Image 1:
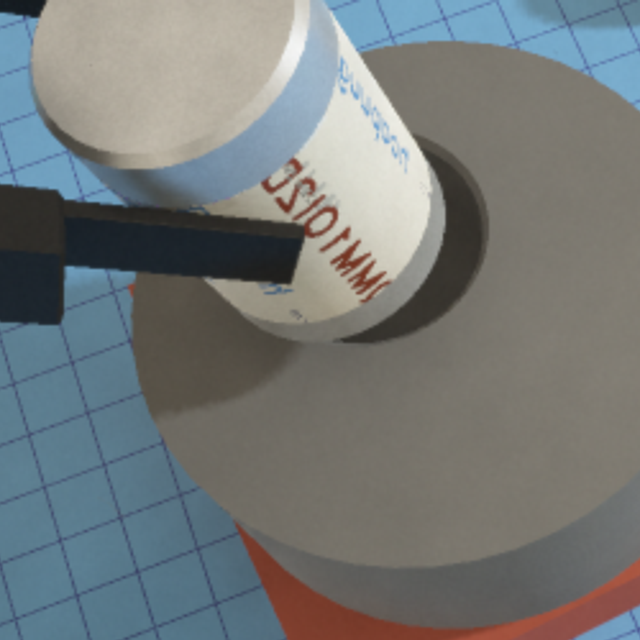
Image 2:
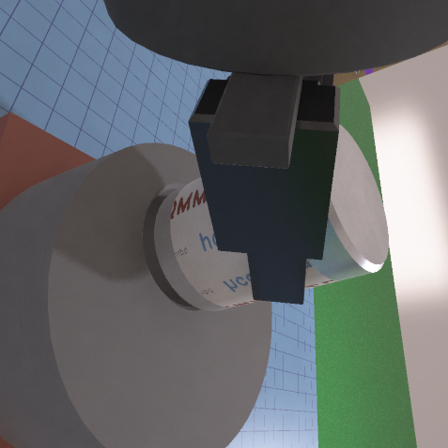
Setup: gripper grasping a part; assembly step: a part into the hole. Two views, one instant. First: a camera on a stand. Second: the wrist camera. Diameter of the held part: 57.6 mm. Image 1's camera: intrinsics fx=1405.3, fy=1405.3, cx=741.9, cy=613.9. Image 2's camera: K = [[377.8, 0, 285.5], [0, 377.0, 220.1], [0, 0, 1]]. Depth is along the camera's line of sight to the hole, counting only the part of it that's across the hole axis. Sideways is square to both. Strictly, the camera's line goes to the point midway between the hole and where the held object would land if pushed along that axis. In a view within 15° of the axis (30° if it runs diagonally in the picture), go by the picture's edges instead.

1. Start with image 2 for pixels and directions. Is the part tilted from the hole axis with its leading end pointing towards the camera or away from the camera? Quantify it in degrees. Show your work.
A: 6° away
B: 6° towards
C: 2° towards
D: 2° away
If it were straight, the part would be seen about 54° from end-on
It's seen about 48° from end-on
Its back end leans 54 - 48 = 6° towards the camera, so its leading end points away from the camera
So: A

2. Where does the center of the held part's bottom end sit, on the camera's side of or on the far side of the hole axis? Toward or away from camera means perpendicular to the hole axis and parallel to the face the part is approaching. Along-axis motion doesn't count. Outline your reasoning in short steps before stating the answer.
Image 2: leading end at (204, 247), hole at (191, 245)
Image 1: leading end at (333, 236), hole at (365, 234)
Let g be the gap along the axis, d the offset away from image 2's camera, and s the offset downward in image 2
s ≈ 2.5 mm
In image 2 it looks 5.1 mm out along the axis: 0.79 g + 0.62 d - 0.01 s = 5.1
In image 1 it looks -6.9 mm across the axis (right is positive): 0.9 d + 0.44 s = -6.9
Solving: g = 13.5 mm, d = -8.9 mm
So: camera's side

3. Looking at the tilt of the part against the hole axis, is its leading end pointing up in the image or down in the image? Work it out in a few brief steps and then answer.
Leading end at (204, 247)
50 mm back along its center line: (296, 214)
If it were straight, that would be at (305, 225)
The difference has a component of 12.7 px up in the image
At about 2.54 px/mm, that's 12.7 / 2.54 = 5.0 mm
Its back end leans asin(5.0 / 50) = 6° that way, so its leading end points down in the image
So: down
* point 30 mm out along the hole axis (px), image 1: (330, 164)
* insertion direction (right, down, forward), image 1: [0.01, 0.28, 0.96]
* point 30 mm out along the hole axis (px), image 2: (243, 233)
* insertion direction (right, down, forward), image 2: [-0.89, 0.21, 0.40]
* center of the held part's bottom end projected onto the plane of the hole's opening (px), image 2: (181, 253)
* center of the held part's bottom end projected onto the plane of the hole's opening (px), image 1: (349, 265)
